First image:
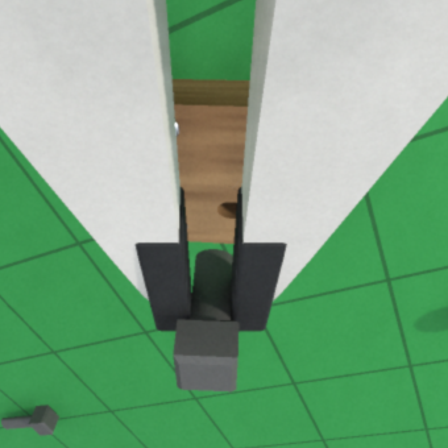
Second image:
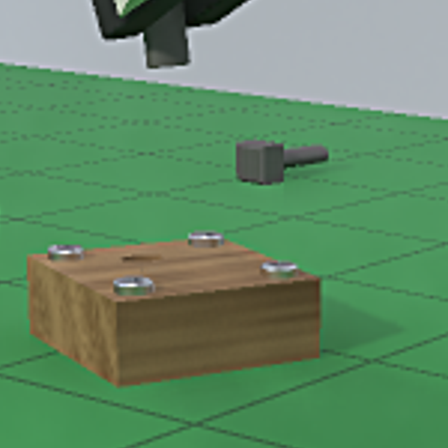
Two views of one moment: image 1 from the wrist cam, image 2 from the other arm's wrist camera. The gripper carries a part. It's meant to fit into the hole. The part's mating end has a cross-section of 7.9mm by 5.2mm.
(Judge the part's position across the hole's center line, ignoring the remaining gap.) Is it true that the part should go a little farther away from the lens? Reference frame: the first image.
Yes
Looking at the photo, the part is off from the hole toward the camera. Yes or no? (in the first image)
Yes
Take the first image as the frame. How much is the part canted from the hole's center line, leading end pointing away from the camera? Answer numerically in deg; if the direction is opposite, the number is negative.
-6
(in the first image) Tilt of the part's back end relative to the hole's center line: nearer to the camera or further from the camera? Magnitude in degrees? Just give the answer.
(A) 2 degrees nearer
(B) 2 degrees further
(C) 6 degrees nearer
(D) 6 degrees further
D
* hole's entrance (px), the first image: [231, 210]
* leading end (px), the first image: [214, 257]
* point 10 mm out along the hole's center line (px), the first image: [227, 232]
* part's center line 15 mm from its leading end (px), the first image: [210, 313]
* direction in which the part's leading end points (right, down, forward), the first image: [0.06, -0.81, 0.59]
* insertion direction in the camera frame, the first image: [0.13, -0.73, 0.67]
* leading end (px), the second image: [169, 66]
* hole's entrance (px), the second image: [141, 258]
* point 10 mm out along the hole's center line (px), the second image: [140, 205]
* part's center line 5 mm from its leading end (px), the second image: [165, 37]
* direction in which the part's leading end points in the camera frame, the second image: [0.08, 0.97, 0.22]
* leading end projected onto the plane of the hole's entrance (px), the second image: [172, 273]
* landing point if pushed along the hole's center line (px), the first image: [232, 165]
